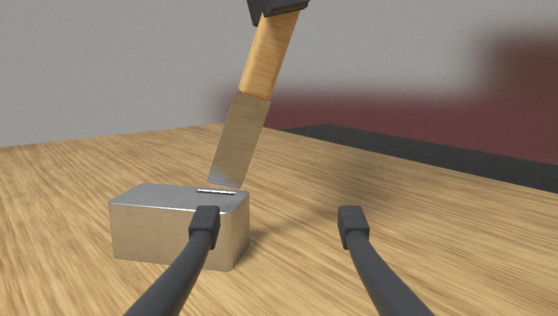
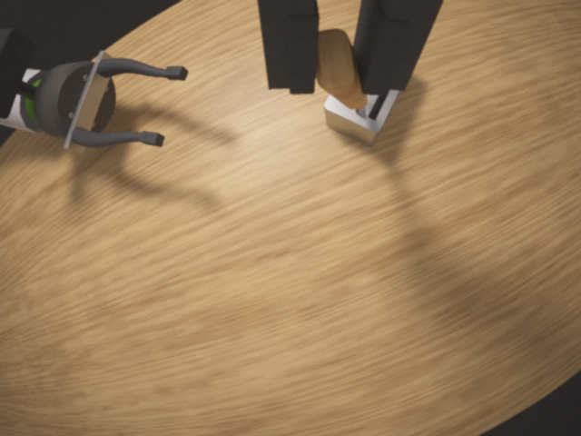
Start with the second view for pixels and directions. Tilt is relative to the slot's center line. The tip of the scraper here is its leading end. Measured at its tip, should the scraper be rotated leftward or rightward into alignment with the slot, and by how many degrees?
Leftward, 4°

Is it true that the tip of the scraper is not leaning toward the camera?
Yes

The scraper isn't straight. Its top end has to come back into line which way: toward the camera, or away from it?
away

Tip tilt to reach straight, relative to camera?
19° toward the camera.

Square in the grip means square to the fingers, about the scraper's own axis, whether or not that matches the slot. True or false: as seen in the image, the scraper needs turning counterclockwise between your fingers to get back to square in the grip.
False

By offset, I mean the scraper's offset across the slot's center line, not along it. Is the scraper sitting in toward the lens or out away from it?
in

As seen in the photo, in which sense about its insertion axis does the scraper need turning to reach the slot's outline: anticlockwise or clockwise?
clockwise

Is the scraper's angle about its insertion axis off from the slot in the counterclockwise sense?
Yes.

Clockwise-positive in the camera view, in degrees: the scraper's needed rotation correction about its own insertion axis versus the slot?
31°

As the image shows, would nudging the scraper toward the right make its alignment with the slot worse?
No
